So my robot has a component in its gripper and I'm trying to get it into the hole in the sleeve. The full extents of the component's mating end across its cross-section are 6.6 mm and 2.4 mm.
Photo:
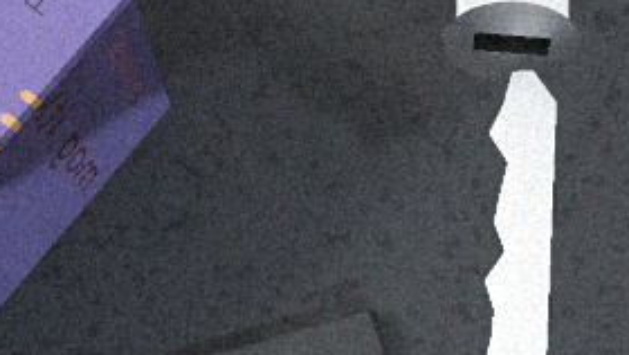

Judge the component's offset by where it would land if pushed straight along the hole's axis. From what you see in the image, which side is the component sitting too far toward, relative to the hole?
The right
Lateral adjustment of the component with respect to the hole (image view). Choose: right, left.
Left
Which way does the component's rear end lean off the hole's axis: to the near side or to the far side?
far side
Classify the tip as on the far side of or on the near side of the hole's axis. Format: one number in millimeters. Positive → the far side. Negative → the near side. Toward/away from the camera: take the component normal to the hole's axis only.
3.9
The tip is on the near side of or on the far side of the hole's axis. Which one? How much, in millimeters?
3.9 mm to the far side
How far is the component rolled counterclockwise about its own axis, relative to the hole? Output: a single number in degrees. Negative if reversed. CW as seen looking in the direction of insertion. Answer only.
17.3
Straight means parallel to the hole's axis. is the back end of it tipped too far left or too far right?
left
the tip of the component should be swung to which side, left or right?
left
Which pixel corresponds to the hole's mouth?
[511, 44]
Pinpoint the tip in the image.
[525, 76]
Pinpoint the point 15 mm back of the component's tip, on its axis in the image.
[518, 234]
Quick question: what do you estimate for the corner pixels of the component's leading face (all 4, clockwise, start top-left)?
[512, 71], [533, 70], [537, 80], [517, 81]
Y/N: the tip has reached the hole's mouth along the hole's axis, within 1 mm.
yes
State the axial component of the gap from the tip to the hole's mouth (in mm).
0.8
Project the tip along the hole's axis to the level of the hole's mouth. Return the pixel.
[525, 68]
